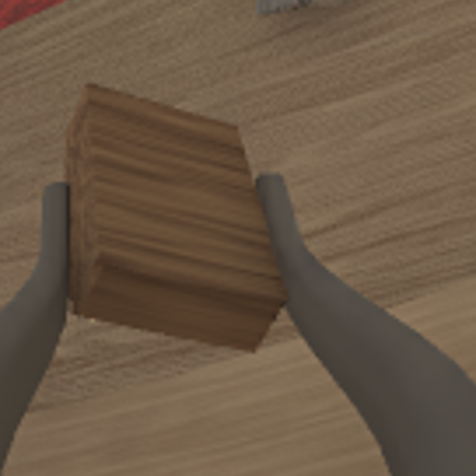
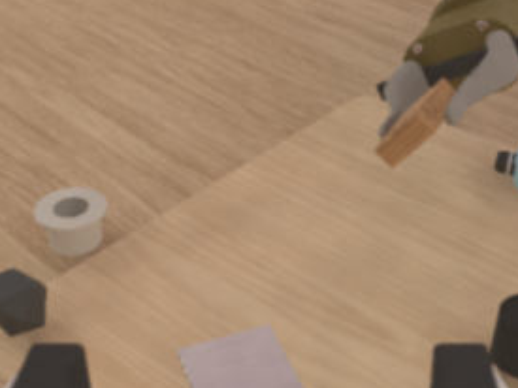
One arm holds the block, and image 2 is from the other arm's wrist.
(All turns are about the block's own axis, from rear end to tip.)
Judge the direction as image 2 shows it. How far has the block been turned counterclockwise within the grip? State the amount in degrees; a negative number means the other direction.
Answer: 23

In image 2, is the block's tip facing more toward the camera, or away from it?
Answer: Toward

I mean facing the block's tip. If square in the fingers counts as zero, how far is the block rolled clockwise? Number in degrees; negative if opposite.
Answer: -23

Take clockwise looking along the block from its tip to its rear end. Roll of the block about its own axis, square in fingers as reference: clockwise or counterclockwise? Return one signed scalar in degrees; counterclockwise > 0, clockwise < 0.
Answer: 23

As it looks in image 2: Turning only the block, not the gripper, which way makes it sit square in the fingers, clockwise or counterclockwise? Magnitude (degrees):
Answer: 23 degrees clockwise
